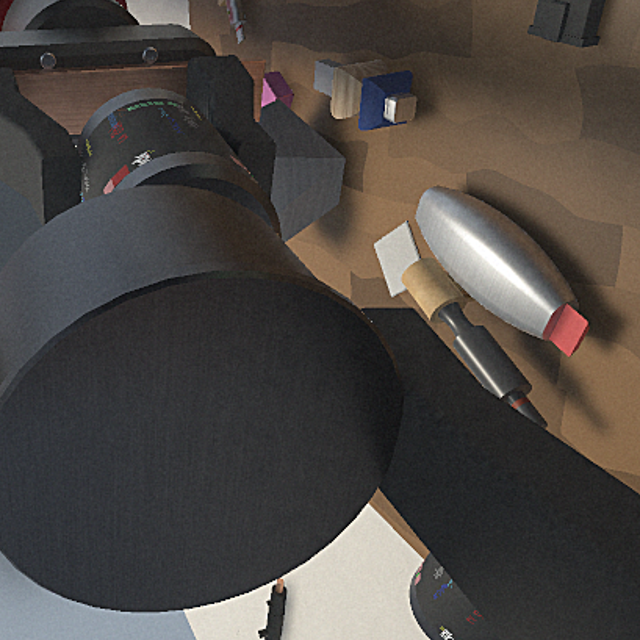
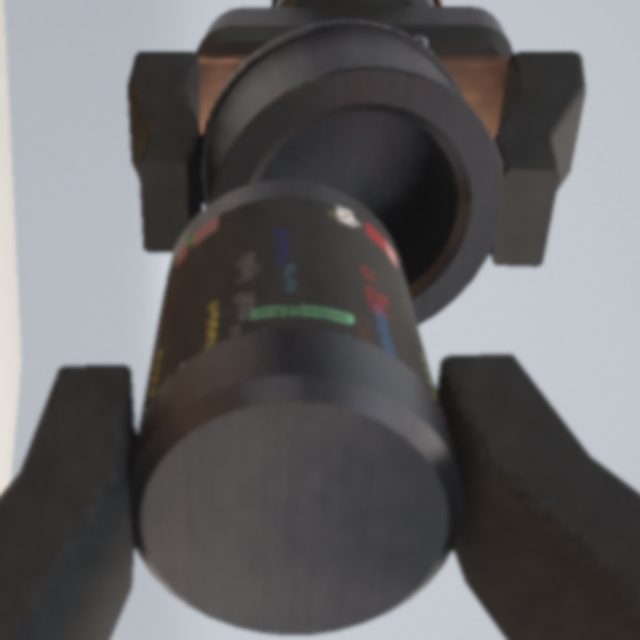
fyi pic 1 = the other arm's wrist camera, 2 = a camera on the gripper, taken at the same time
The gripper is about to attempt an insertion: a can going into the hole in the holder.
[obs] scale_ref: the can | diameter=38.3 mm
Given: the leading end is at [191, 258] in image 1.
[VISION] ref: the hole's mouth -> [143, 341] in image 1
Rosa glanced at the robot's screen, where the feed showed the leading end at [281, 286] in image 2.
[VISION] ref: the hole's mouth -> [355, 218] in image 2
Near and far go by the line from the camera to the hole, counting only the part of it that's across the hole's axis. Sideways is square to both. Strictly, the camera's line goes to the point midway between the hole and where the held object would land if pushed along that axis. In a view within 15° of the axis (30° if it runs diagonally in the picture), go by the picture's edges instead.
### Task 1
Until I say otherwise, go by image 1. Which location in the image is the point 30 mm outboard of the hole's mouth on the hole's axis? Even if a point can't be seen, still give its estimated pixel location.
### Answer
[110, 263]
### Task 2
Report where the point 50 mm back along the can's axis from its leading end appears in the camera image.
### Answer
[151, 173]
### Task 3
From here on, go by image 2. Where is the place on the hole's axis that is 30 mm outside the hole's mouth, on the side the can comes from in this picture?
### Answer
[383, 288]
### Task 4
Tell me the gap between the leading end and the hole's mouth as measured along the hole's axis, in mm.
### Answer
28.5 mm
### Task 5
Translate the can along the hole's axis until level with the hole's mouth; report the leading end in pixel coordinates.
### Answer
[268, 220]
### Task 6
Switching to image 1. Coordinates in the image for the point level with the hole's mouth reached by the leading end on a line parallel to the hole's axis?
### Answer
[237, 331]
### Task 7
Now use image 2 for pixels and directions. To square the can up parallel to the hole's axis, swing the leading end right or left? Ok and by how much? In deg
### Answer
left, 3.9 deg
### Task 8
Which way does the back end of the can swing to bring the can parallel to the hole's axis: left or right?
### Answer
right
